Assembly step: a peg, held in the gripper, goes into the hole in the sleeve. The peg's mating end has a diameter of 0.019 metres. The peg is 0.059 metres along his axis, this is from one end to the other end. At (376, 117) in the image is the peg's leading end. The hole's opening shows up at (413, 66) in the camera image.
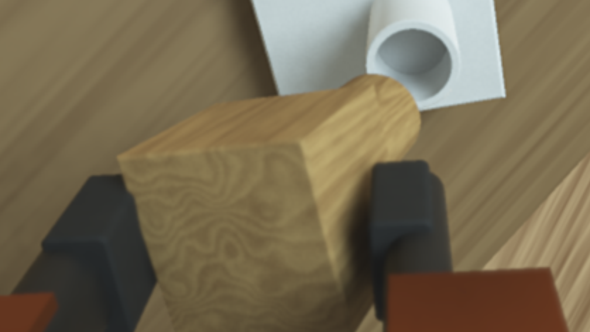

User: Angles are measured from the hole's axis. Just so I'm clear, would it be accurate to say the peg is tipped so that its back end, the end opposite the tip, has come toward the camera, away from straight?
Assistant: Yes
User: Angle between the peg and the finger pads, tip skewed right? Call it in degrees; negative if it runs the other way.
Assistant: 17
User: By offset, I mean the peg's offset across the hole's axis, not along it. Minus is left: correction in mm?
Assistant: 8.0 mm
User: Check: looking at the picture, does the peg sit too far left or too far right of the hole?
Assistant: Too far left
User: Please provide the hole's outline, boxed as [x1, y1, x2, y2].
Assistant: [373, 28, 452, 101]
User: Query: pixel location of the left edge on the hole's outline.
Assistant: (373, 65)
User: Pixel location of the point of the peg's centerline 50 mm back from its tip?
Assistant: (264, 219)
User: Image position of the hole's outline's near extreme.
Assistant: (413, 28)
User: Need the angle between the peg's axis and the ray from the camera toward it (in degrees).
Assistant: 27°
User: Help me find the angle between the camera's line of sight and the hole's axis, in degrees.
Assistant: 22°
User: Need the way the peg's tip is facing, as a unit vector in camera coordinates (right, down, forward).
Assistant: [0.25, -0.34, 0.91]
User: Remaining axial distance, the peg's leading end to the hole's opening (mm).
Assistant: 29.1 mm
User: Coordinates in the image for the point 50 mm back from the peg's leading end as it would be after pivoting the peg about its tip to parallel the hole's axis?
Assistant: (367, 264)
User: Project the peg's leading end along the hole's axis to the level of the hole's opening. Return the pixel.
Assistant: (380, 65)
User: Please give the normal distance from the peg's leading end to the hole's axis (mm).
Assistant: 8.0 mm
